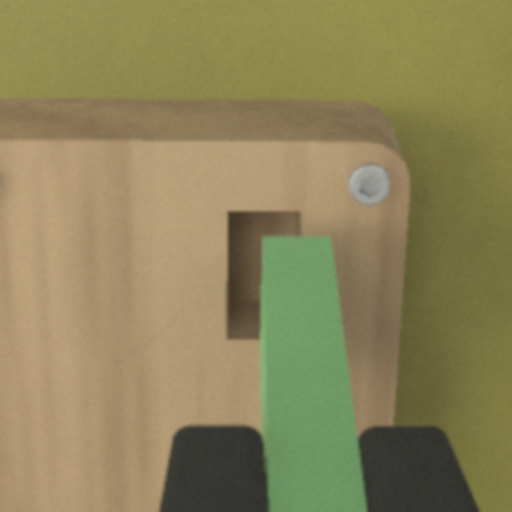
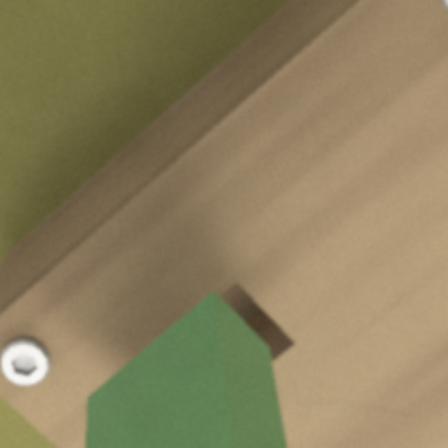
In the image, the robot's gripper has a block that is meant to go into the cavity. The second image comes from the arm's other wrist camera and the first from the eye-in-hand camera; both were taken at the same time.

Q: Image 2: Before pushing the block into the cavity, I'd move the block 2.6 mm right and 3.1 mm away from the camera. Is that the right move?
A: Yes. It's already straight, so go ahead.
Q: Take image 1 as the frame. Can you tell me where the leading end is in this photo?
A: (294, 299)
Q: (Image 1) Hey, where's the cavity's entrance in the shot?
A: (263, 277)
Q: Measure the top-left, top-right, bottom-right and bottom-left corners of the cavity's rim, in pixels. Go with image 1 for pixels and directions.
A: (227, 210), (301, 211), (297, 340), (226, 340)
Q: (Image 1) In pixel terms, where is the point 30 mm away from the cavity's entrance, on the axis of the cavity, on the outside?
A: (269, 376)
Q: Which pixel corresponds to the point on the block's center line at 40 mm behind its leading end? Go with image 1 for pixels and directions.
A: (305, 459)
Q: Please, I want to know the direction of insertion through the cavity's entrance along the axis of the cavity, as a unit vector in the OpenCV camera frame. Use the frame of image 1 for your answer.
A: [0.00, -0.46, 0.89]
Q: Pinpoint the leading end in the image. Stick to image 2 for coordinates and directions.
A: (177, 371)
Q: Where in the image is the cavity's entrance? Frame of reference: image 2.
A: (201, 365)
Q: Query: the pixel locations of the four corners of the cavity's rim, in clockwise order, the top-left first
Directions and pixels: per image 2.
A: (107, 388), (236, 281), (295, 343), (167, 444)
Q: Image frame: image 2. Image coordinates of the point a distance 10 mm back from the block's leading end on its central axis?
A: (180, 416)
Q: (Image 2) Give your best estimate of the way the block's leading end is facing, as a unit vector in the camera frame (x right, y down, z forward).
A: [-0.04, -0.53, 0.85]
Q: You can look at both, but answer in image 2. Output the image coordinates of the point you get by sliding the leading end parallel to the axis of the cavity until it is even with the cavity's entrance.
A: (177, 341)
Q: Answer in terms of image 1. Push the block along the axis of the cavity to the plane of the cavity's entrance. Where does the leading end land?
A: (292, 278)
